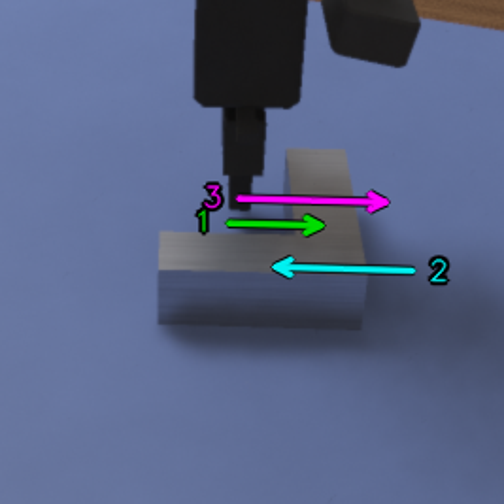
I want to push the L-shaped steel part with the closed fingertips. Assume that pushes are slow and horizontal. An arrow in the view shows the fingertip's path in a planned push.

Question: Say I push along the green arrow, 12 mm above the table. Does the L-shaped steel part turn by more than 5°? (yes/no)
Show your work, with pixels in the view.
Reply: The push goes from (229, 223) to (321, 225).
In the view, it goes mostly right.
The center of mass is at (287, 250). Projected to the push's height, it's at (287, 255).
The push's line passes above the center of mass.
Pushing right, above the center of mass, turns it clockwise.
Answer: yes
